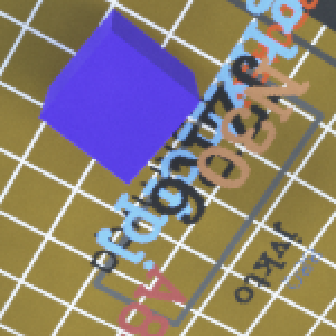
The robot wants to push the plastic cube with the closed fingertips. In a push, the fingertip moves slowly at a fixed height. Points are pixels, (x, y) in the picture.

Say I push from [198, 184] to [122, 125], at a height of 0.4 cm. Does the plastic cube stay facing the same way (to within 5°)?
No.

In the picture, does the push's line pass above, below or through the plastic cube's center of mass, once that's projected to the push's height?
Below it

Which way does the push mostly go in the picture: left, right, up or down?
left
